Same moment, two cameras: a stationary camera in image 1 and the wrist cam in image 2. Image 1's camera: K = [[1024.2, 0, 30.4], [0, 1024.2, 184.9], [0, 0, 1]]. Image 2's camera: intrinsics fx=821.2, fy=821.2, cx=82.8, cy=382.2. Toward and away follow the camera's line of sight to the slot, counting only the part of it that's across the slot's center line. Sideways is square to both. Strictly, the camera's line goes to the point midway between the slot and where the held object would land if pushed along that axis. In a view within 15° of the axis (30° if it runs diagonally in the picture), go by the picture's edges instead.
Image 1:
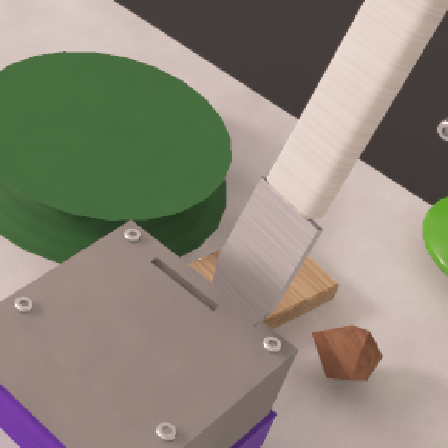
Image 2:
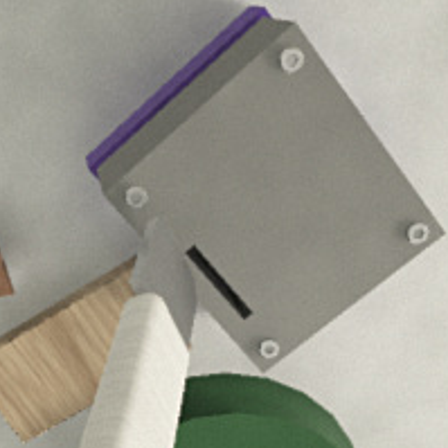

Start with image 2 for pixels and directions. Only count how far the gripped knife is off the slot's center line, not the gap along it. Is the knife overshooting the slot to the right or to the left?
left

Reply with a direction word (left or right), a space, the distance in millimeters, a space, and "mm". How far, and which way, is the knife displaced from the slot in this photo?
left 4.9 mm

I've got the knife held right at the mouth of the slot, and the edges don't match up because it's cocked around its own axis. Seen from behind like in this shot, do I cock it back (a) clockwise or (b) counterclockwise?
b

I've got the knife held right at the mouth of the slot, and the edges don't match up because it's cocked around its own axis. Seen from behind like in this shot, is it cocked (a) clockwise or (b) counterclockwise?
a

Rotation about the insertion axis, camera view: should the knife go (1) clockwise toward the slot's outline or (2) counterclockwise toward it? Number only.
2

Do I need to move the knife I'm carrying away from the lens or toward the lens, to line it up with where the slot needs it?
I need to move it away from the lens.

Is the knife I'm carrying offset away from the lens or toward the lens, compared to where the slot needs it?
It's offset toward the lens.

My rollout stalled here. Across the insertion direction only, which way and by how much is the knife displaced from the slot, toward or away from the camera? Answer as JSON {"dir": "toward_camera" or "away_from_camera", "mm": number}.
{"dir": "toward_camera", "mm": 15.2}

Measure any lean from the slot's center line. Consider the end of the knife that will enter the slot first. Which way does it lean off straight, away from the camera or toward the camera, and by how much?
Toward the camera, 2.7°

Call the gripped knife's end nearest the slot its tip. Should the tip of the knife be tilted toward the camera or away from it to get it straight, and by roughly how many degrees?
Away from the camera, 2.7°

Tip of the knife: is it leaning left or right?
Right.

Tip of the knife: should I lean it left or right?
Left.
